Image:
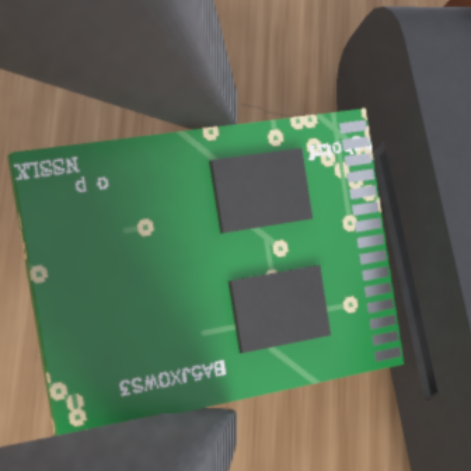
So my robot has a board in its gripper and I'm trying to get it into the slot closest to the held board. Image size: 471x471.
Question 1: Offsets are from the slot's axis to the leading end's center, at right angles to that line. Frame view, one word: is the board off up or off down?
up

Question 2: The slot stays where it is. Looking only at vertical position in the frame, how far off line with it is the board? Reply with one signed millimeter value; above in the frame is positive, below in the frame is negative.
+4 mm

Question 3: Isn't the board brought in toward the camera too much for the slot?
Yes

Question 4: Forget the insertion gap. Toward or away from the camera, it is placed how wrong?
Too much toward the camera

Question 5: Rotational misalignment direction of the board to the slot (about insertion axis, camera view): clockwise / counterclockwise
clockwise

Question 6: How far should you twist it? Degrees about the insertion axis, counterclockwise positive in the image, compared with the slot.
+18

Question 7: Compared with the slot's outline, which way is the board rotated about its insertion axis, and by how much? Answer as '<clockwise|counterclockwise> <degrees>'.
clockwise 18

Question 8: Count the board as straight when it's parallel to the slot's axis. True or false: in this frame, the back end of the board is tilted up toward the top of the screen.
False

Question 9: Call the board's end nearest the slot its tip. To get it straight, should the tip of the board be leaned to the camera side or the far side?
Lean it 4° to the camera side.

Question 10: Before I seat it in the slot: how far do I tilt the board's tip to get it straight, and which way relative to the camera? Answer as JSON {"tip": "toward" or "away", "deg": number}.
{"tip": "toward", "deg": 4}
